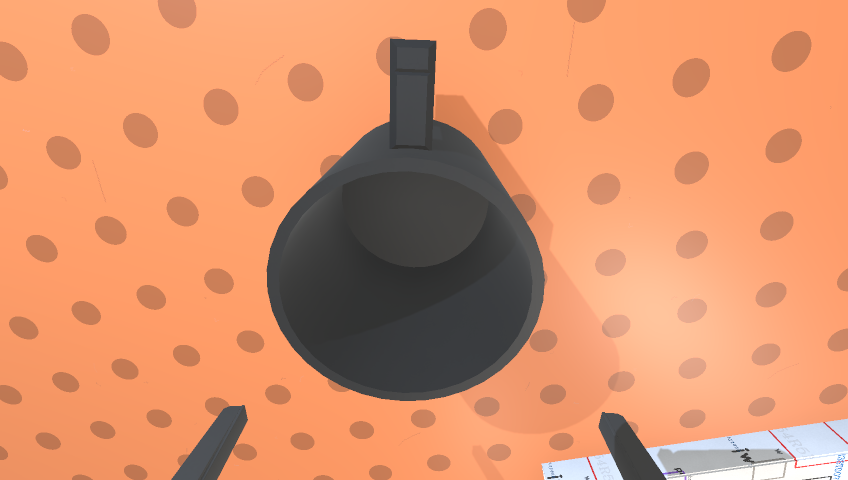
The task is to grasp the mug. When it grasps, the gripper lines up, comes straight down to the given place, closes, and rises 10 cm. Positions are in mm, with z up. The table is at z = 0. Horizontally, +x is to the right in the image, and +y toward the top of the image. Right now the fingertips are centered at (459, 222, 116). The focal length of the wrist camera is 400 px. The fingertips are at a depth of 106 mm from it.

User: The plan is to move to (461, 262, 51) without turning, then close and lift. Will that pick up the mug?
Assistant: Yes

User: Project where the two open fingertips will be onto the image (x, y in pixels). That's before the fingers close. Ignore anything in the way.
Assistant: (303, 198) and (553, 202)

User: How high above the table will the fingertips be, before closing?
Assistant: 51 mm
